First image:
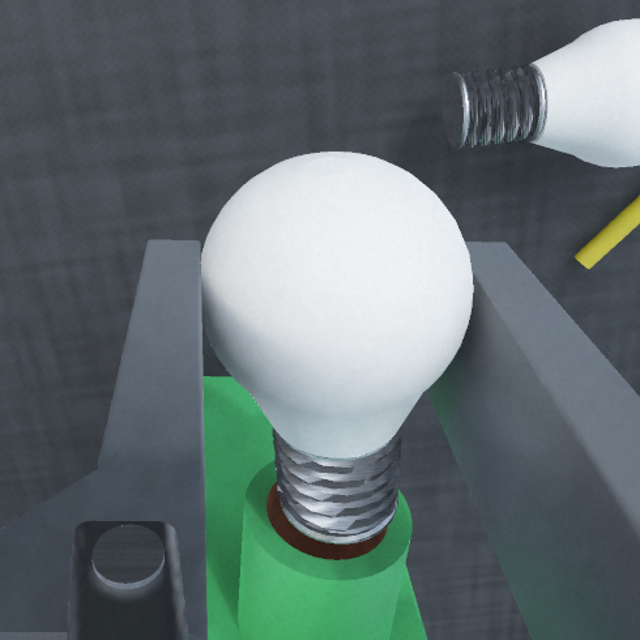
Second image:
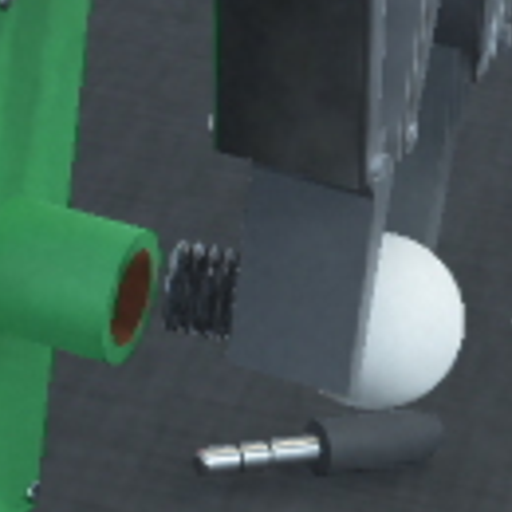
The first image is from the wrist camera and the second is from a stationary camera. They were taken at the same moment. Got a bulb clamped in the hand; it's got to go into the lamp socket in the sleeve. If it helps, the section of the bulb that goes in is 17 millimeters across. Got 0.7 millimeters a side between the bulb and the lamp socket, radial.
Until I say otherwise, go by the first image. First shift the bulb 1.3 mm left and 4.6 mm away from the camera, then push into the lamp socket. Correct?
No. Swing the bulb's tail end 7° right and 4° away from the camera, pivoting on its leading end. Then make that move, and push it straight in.
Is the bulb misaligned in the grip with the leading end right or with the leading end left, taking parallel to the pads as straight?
Right
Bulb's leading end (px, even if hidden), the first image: [337, 497]
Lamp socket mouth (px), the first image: [326, 509]
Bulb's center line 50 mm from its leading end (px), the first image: [327, 181]
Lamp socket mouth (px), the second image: [131, 297]
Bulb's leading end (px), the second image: [173, 285]
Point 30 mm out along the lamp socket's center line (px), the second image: [286, 341]
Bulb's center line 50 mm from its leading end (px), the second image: [450, 333]
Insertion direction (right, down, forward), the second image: [-0.89, -0.24, 0.38]
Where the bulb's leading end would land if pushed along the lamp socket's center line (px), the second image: [133, 274]
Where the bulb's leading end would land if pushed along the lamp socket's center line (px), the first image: [332, 535]
